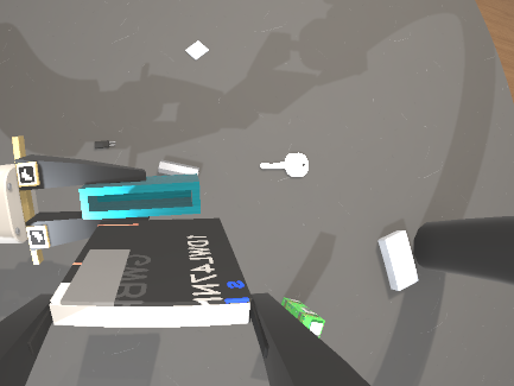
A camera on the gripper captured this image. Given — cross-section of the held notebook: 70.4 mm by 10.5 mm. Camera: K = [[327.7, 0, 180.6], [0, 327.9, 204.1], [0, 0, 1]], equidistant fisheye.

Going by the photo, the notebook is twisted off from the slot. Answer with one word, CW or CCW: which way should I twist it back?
CCW
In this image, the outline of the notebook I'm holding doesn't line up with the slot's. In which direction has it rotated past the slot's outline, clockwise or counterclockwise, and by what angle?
Clockwise, 2°.
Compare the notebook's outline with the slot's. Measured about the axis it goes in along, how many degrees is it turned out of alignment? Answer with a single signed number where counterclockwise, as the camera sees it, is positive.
-2 degrees
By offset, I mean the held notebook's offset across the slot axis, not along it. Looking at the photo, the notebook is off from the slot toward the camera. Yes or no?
No
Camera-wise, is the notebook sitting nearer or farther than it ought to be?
farther
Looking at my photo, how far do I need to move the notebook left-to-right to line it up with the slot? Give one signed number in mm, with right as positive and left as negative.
-17 mm
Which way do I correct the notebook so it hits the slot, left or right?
left
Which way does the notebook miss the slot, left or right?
right
